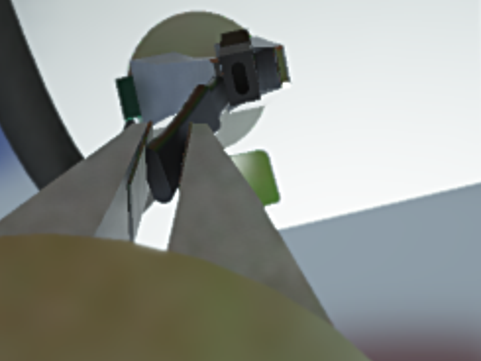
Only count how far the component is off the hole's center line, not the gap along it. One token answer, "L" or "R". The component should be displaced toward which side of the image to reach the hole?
R
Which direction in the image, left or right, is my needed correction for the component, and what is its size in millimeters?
Right, 6.8 mm
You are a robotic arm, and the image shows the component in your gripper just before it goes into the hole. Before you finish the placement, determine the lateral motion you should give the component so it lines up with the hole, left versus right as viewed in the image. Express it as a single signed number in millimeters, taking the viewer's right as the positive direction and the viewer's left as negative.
+6.8 mm
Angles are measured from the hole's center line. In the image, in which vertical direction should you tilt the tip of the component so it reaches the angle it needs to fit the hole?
Down
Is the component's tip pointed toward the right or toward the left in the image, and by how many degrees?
Toward the right, 16°
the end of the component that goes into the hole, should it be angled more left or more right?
left
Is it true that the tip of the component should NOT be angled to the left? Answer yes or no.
no
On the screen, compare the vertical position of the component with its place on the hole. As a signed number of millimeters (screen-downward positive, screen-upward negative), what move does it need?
-1.7 mm
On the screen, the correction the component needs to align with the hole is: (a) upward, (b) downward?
(a) upward
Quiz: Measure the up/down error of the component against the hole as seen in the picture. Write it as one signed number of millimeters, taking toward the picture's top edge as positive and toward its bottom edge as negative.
-1.7 mm
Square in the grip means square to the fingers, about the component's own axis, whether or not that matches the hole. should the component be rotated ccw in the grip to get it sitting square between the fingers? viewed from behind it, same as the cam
no
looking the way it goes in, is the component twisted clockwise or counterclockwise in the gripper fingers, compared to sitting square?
counterclockwise
